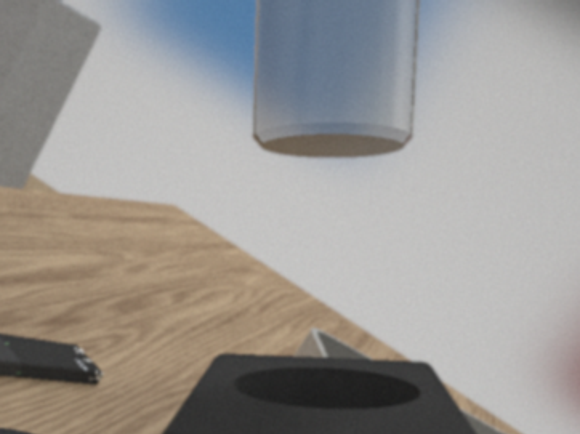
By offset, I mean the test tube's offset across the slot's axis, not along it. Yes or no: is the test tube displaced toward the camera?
No
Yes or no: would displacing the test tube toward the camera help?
Yes
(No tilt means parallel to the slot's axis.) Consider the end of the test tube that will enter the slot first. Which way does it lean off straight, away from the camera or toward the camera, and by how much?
Toward the camera, 6°
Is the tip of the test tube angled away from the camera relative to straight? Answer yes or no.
no
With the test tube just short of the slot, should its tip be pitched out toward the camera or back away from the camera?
Back away from the camera
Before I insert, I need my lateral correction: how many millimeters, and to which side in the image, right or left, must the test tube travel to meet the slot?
1 mm, right
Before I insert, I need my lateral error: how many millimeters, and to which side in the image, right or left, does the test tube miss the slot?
1 mm, left
